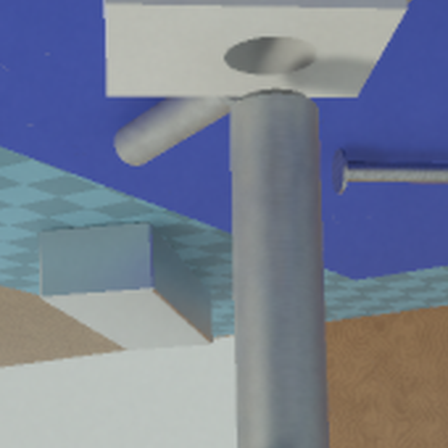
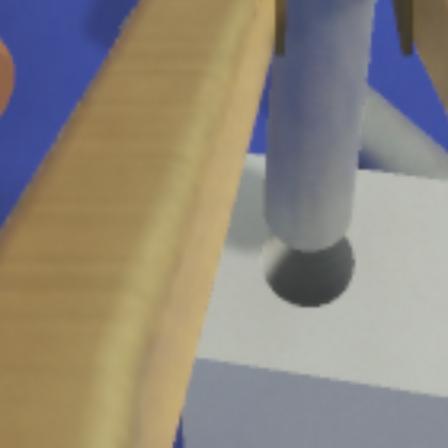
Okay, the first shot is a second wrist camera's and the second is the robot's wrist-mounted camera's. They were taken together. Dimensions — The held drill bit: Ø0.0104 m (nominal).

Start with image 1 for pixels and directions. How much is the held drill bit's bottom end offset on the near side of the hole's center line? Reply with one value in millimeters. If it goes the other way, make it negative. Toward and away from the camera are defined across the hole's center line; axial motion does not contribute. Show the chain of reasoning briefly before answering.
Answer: Image 1: leading end at (274, 102), hole at (271, 56)
Image 2: leading end at (307, 213), hole at (307, 260)
Let g be the gap along the axis, d the offset away from image 1's camera, and s the offset to the right in image 1
s ≈ 0.0 mm
In image 1 it looks 5.2 mm out along the axis: 0.92 g + 0.39 d = 5.2
In image 2 it looks 4.8 mm out along the axis: 0.51 g + 0.86 d - 0.07 s = 4.8
Solving: g = 4.4 mm, d = 3.0 mm
So: -3.0
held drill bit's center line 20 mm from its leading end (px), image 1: (278, 268)
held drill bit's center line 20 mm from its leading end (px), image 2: (316, 104)
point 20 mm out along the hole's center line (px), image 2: (311, 154)
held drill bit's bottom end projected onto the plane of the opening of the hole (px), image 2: (306, 235)
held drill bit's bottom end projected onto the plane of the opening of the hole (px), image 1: (272, 66)
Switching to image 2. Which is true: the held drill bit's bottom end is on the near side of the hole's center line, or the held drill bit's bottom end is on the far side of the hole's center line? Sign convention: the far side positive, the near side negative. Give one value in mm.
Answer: 3.0
